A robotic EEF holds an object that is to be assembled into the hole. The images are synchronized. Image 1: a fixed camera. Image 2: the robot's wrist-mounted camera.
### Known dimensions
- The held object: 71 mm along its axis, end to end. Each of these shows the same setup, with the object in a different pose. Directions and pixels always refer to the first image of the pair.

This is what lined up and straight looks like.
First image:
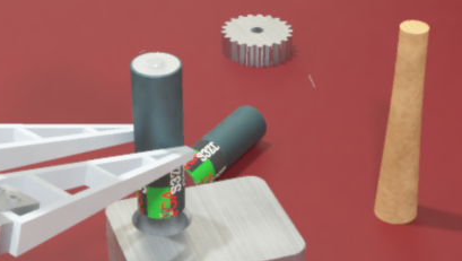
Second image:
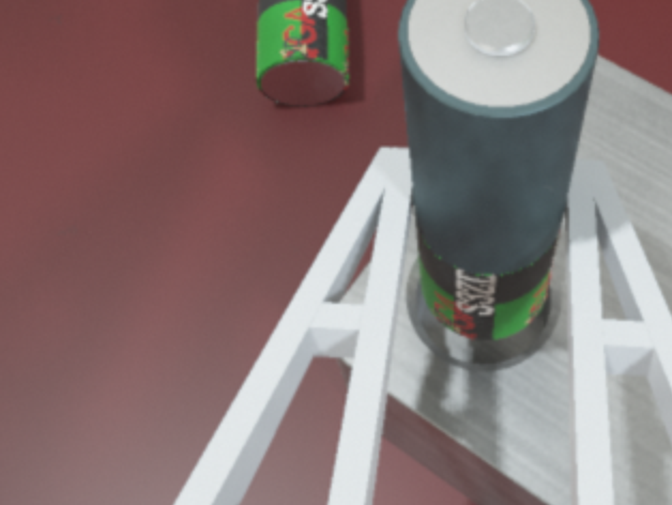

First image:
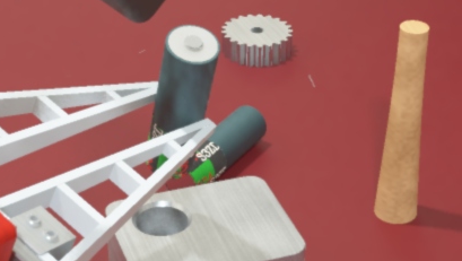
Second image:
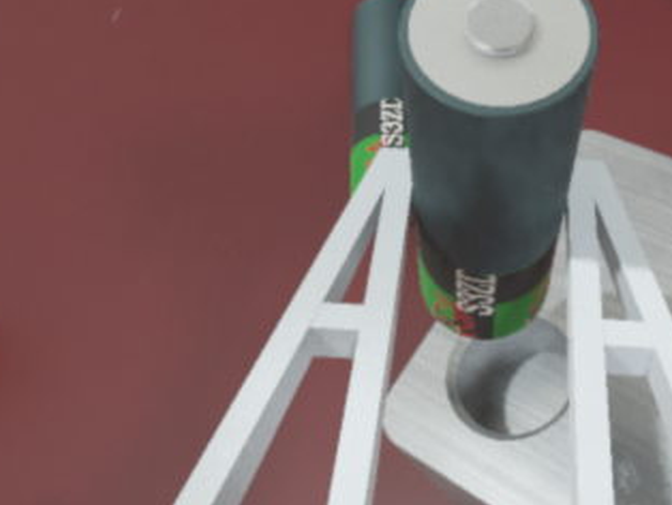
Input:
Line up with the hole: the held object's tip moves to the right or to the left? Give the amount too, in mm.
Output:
left, 4.2 mm

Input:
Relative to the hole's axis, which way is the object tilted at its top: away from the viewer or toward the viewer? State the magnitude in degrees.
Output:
toward, 17°

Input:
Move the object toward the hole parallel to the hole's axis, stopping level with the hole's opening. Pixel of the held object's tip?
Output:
[171, 219]

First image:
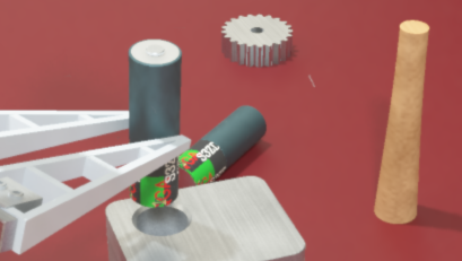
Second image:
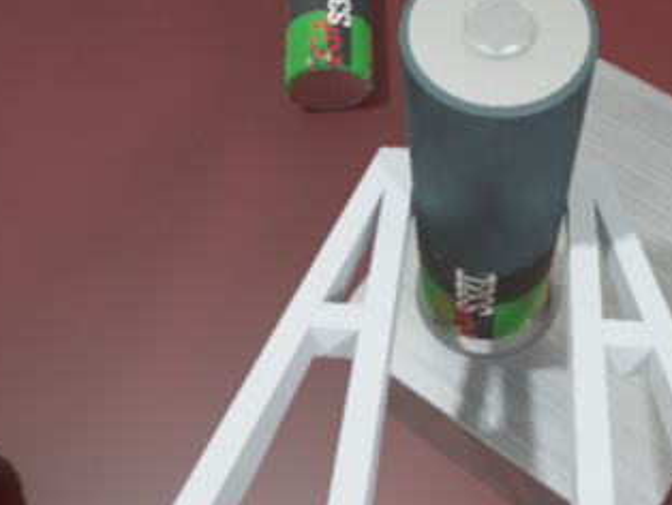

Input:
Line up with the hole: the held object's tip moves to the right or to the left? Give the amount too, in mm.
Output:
right, 3.0 mm

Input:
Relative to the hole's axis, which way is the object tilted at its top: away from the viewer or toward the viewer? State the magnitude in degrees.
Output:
toward, 2°

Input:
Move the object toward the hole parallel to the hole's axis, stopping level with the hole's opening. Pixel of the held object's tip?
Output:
[155, 223]

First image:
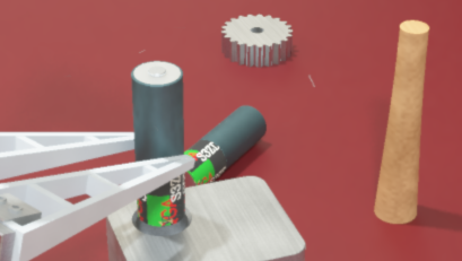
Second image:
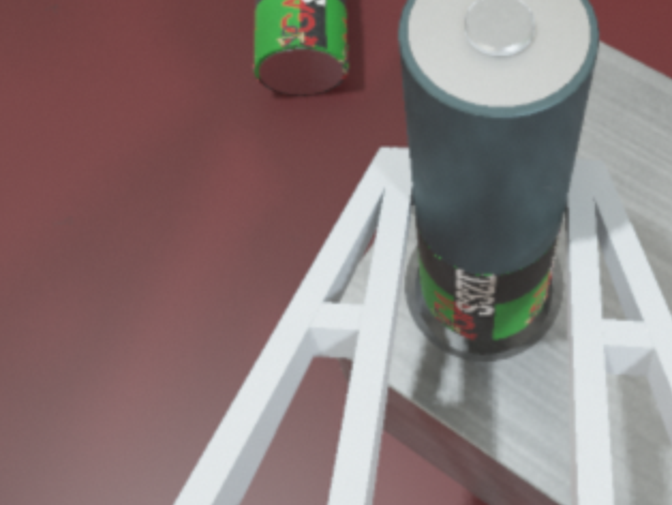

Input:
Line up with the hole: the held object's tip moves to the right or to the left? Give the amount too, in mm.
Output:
right, 0.2 mm

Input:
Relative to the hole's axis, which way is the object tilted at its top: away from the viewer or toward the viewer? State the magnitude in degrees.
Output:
0°

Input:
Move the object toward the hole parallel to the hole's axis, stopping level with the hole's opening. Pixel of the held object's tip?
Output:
[161, 218]

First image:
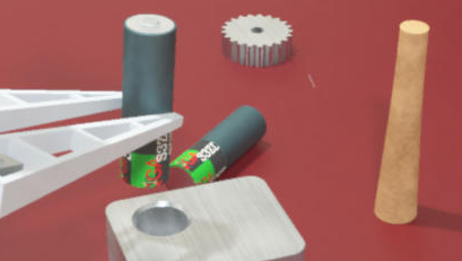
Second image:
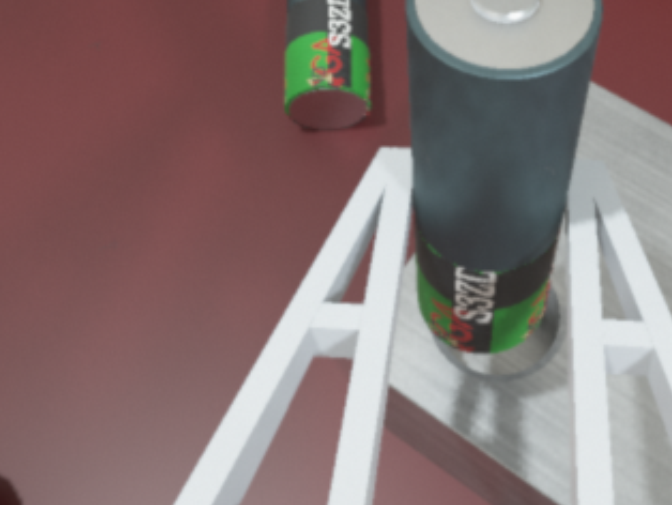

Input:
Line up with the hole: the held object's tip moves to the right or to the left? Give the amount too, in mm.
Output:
right, 6.6 mm

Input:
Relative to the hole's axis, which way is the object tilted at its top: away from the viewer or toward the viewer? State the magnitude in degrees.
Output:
away, 3°

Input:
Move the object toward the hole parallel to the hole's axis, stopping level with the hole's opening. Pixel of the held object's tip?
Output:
[147, 221]

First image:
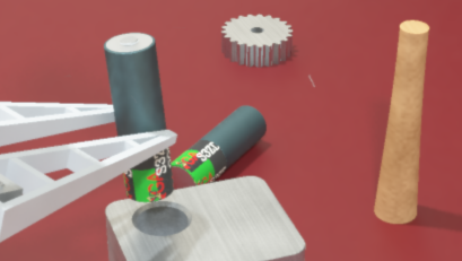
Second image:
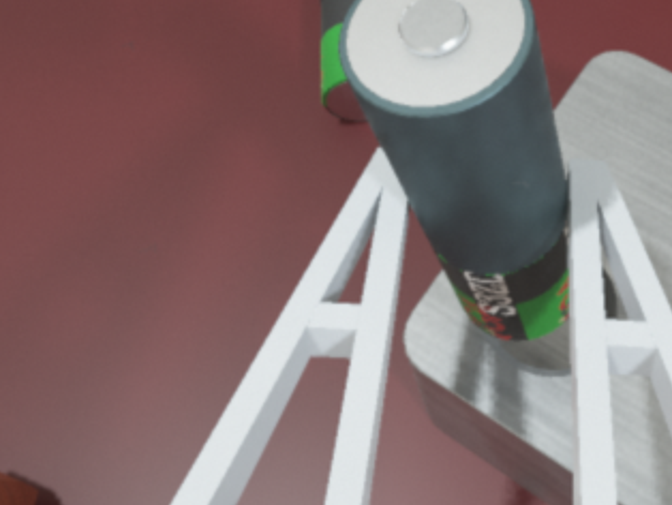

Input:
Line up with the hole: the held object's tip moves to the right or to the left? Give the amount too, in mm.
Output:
right, 4.6 mm

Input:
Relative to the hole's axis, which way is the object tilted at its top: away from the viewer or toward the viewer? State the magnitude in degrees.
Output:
away, 5°

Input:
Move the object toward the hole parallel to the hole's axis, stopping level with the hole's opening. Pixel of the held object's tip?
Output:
[151, 214]
